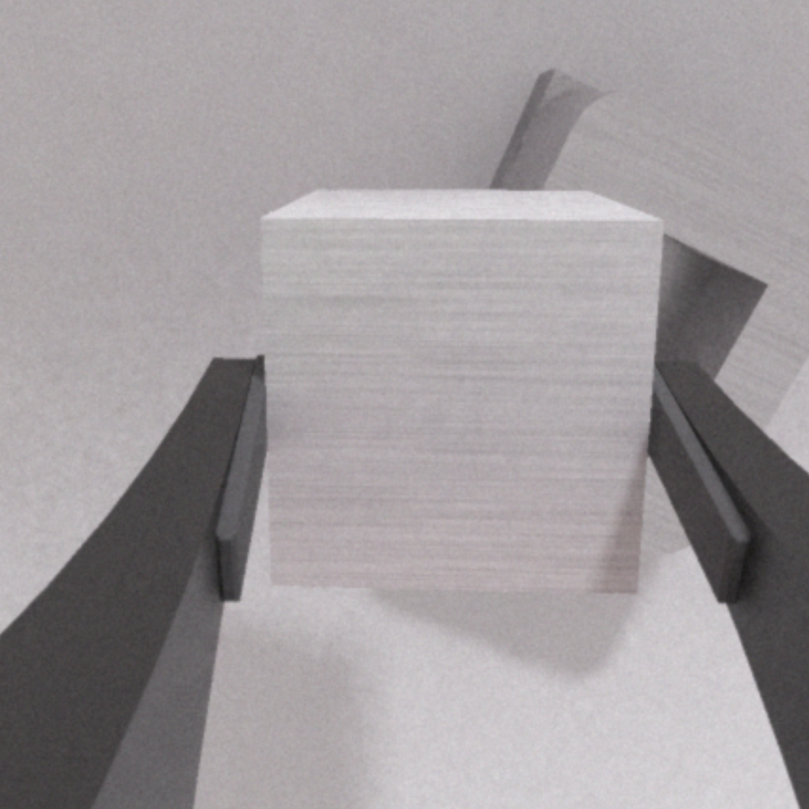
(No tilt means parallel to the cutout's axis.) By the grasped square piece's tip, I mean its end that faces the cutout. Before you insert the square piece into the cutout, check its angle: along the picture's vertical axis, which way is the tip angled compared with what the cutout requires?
Down
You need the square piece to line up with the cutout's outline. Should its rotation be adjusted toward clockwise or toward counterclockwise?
It should be adjusted toward clockwise.
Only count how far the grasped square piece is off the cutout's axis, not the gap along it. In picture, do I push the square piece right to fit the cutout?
Yes
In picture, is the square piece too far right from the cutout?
No
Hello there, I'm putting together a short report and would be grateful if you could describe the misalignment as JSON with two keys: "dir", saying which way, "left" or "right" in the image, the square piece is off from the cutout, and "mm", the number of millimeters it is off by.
{"dir": "left", "mm": 39.6}
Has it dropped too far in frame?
No
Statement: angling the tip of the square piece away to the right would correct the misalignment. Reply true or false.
false
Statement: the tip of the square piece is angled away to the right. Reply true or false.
true
